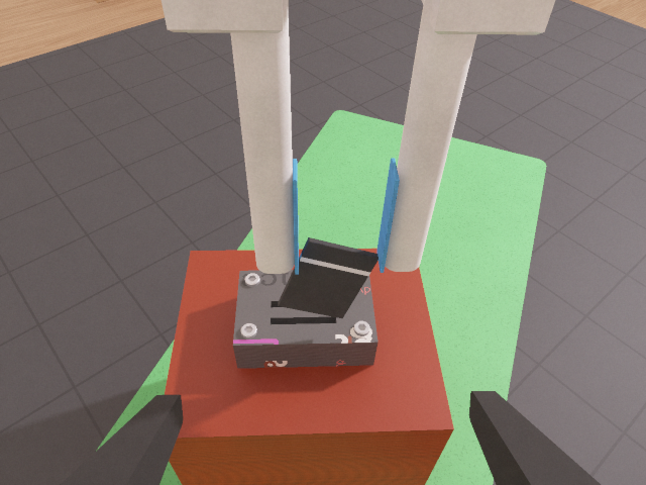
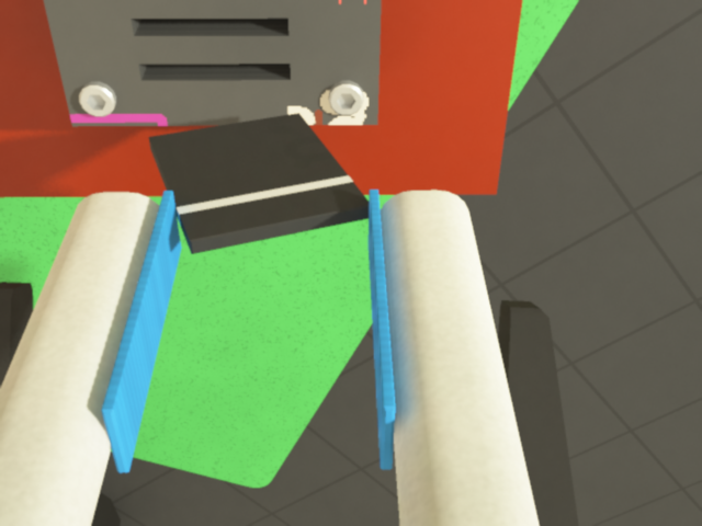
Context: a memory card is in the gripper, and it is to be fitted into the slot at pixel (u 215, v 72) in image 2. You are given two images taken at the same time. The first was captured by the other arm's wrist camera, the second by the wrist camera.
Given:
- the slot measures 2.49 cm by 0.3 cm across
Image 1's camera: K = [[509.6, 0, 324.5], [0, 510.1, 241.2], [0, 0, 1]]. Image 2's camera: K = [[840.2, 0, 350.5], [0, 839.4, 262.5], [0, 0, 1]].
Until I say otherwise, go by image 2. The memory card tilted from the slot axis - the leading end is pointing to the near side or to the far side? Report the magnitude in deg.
10° to the far side
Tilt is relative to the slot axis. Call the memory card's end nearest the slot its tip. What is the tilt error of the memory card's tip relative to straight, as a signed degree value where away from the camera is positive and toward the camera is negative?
+10°
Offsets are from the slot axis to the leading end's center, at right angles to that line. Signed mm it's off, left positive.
-3.6 mm
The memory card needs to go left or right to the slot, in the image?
Left
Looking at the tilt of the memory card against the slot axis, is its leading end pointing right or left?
left
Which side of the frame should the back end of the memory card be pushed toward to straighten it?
Left
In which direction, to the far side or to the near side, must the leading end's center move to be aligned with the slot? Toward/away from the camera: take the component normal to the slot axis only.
near side
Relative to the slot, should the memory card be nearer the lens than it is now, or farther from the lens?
Nearer
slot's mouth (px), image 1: [303, 320]
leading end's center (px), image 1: [310, 310]
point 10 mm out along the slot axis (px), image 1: [303, 305]
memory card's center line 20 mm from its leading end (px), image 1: [331, 272]
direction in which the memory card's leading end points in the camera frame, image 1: [-0.35, 0.70, 0.62]
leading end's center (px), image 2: [226, 130]
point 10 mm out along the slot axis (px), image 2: [208, 100]
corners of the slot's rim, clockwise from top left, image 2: [138, 64], [290, 63], [290, 80], [141, 80]
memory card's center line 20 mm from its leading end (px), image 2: [259, 187]
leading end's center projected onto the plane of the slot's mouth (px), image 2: [233, 93]
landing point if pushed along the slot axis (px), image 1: [310, 329]
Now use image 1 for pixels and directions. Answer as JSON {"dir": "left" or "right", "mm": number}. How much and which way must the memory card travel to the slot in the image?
{"dir": "left", "mm": 2.7}
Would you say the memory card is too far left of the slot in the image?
No
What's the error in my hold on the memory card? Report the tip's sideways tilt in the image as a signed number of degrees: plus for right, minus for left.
-19°
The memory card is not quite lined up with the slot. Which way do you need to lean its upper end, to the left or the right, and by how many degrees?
To the left, 19°
